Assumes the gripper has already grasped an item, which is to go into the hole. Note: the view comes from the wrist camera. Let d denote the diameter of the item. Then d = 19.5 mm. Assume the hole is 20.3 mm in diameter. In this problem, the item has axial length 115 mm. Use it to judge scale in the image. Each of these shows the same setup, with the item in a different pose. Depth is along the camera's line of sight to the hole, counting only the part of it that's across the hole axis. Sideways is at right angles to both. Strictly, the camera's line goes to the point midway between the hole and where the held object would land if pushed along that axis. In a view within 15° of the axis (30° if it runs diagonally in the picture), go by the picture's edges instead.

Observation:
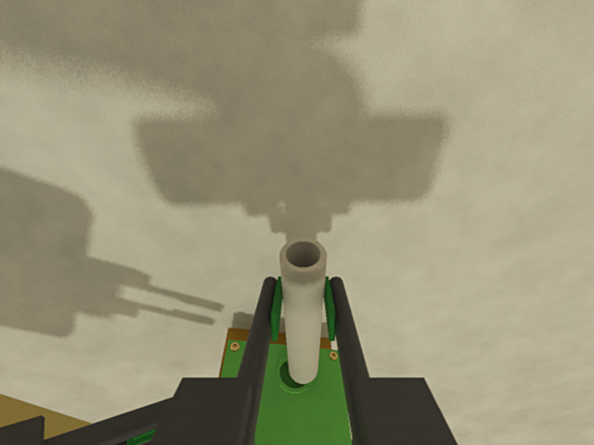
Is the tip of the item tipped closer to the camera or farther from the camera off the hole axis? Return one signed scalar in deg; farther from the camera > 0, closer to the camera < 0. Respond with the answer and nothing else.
11.1

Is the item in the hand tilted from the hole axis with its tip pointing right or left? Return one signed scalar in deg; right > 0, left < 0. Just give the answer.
9.2

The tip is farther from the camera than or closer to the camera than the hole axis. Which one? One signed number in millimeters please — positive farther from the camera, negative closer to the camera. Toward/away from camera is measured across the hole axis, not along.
1.9

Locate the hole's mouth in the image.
(294, 372)

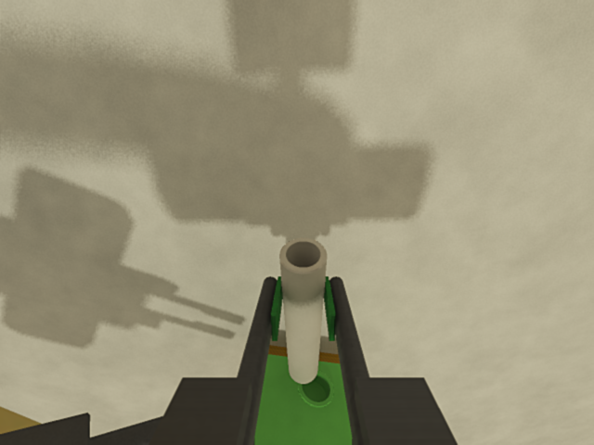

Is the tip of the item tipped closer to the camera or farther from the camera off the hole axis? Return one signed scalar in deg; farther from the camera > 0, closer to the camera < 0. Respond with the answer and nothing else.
16.6

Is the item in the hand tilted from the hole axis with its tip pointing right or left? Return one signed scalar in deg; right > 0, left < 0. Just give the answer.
8.0

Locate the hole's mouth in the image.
(316, 386)

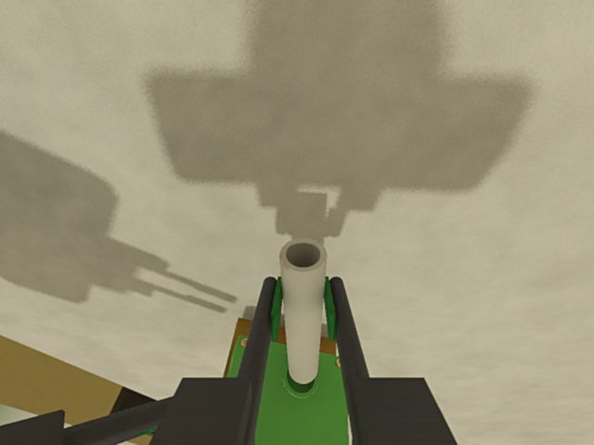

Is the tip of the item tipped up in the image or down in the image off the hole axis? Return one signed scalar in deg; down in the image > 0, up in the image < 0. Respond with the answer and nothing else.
0.9

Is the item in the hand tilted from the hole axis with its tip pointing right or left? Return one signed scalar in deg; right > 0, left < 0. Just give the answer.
18.3

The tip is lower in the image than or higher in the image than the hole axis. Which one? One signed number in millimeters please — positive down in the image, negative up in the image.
-1.7

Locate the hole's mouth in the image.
(300, 376)

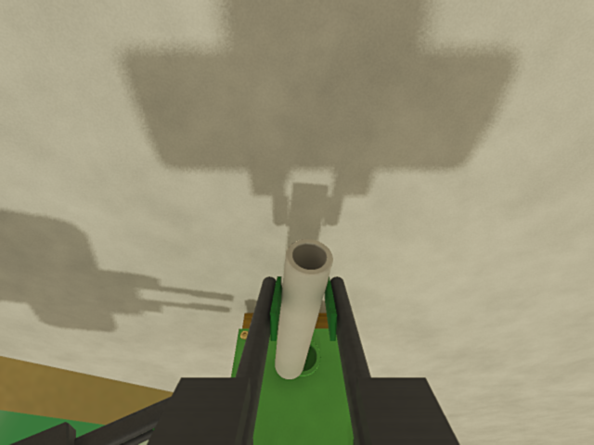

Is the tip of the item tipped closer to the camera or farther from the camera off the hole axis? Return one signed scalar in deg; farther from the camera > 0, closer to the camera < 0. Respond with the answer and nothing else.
0.0

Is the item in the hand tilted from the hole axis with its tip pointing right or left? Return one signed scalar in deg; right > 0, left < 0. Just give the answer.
-5.7

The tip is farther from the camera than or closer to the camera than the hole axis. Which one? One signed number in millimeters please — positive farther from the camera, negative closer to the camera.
-5.8

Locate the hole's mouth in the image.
(302, 355)

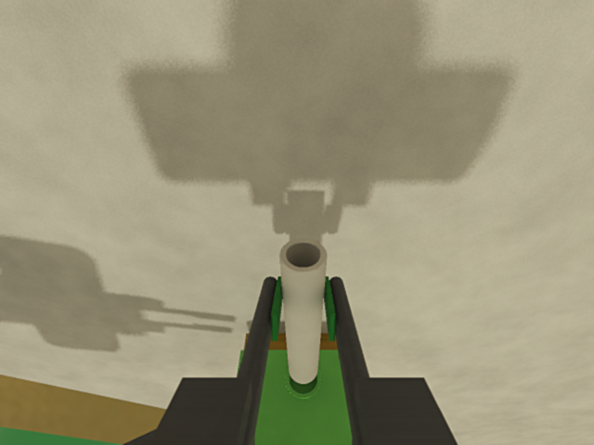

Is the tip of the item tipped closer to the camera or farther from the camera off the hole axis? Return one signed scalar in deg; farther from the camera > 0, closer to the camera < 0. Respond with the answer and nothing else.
0.0

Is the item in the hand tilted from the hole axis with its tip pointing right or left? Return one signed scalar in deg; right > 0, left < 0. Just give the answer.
0.0

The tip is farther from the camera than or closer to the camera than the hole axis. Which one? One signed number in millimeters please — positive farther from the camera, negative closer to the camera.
0.0

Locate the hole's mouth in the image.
(303, 378)

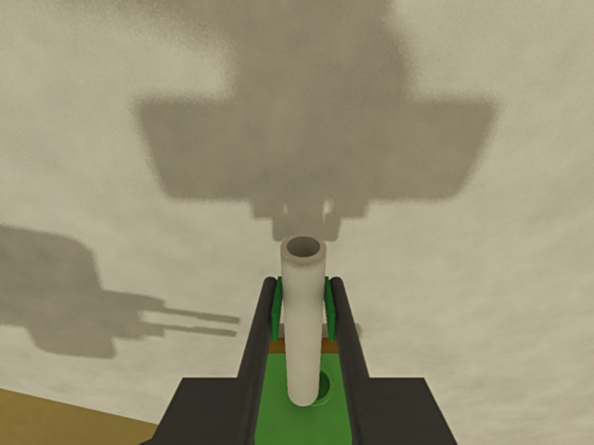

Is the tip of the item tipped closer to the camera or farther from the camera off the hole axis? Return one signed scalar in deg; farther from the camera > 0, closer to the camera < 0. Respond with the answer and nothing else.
-5.7

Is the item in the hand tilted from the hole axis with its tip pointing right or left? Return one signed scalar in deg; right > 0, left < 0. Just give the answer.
0.2

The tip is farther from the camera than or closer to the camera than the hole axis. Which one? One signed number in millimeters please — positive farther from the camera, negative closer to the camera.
-5.6

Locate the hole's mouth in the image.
(314, 383)

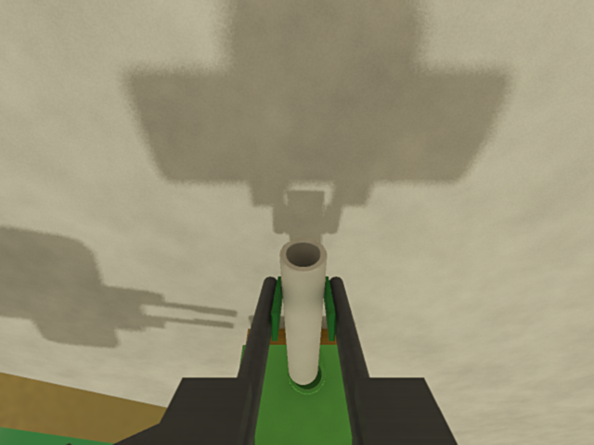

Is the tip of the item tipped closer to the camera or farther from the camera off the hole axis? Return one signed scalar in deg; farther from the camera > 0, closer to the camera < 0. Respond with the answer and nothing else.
-0.3

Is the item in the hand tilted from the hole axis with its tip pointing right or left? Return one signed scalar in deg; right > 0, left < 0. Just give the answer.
0.0

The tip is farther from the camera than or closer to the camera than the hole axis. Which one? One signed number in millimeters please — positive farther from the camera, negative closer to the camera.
-0.8

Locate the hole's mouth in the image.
(307, 373)

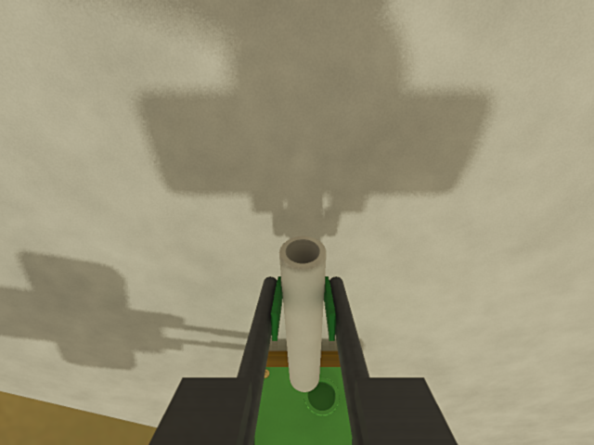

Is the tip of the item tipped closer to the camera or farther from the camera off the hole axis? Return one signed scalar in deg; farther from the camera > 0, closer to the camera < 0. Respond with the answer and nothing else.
0.5

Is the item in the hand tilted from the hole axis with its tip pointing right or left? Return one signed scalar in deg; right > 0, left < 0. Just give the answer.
0.7

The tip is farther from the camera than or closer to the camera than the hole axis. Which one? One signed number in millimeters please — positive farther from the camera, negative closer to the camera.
-1.7

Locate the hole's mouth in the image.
(321, 395)
